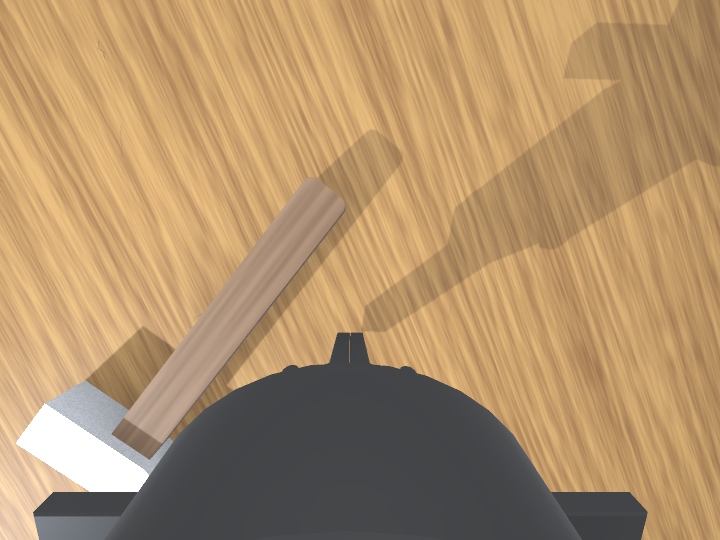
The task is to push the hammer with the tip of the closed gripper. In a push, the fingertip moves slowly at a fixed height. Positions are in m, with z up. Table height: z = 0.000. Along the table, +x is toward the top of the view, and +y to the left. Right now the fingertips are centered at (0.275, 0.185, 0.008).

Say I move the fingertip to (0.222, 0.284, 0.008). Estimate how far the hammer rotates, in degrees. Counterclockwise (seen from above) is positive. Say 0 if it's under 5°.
0

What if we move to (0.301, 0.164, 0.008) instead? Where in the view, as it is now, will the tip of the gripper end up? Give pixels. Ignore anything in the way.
(395, 287)

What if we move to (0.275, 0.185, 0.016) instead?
(349, 349)

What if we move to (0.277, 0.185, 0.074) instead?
(348, 412)
